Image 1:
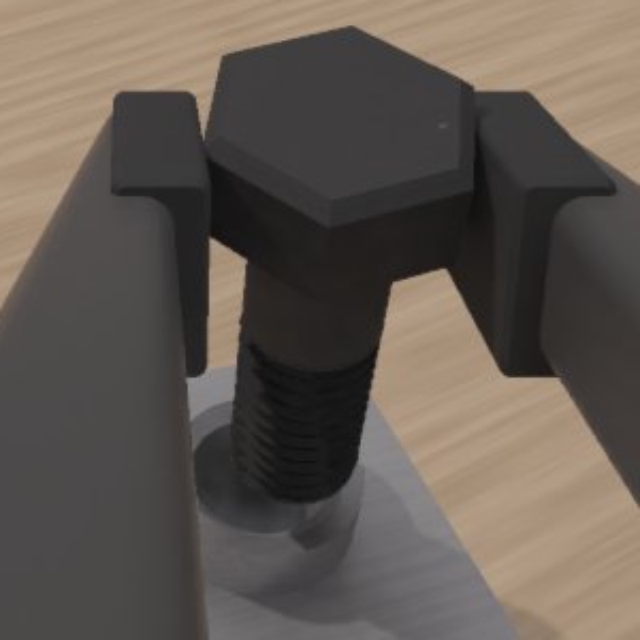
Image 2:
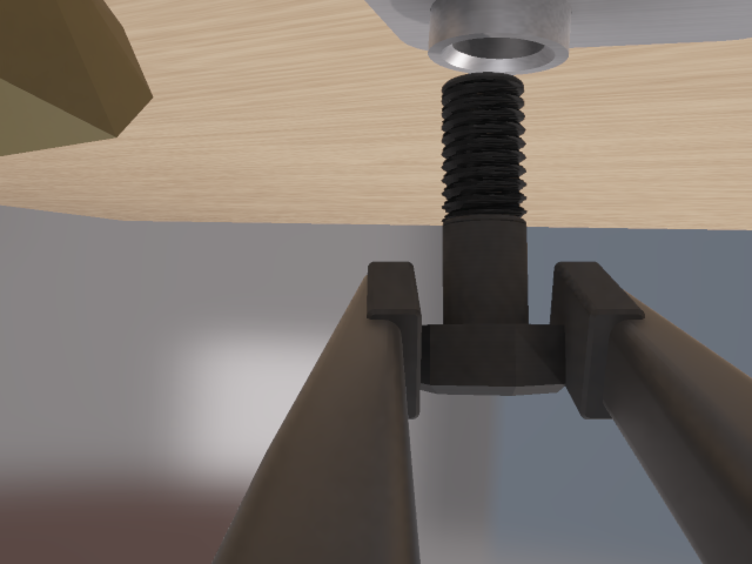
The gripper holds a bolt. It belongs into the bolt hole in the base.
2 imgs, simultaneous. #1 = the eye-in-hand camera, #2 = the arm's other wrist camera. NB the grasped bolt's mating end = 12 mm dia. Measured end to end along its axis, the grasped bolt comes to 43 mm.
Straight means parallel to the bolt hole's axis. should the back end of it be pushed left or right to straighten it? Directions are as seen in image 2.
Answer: left
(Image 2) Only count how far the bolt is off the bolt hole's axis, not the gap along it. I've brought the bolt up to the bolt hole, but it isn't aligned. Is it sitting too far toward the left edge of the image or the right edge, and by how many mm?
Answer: The left edge, 1.9 mm
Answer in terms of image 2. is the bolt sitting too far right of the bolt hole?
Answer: no
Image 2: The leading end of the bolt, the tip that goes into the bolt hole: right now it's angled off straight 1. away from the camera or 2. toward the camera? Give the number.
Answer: 1
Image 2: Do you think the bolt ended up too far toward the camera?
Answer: Yes
